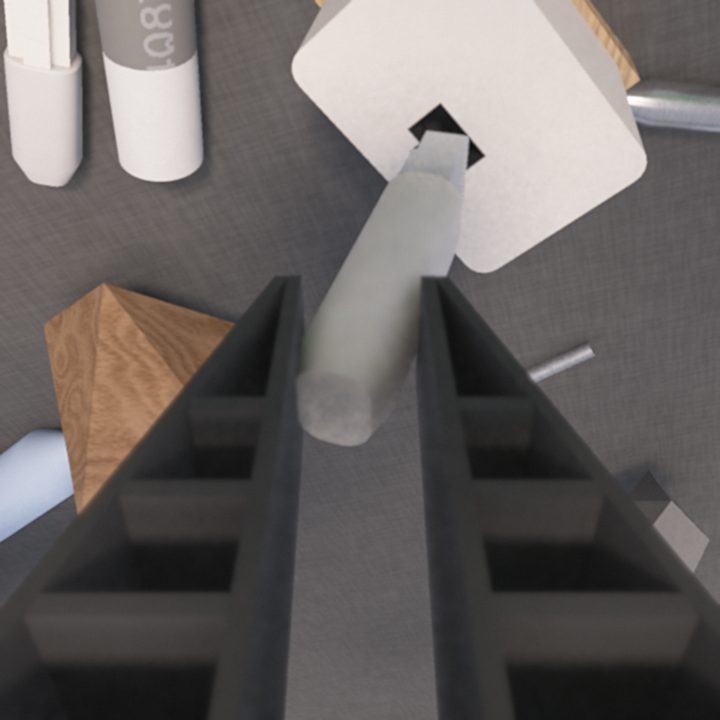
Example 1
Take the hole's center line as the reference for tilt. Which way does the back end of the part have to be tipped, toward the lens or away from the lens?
Toward the lens

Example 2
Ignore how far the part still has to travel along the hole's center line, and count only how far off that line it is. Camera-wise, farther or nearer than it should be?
Nearer

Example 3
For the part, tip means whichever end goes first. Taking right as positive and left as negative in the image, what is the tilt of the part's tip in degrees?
9.7°

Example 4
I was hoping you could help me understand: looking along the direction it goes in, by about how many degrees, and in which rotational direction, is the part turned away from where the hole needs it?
42.6° clockwise

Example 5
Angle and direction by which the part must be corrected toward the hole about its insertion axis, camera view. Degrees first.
42.6° counterclockwise

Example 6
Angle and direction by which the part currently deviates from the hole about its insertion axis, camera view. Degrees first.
42.6° clockwise
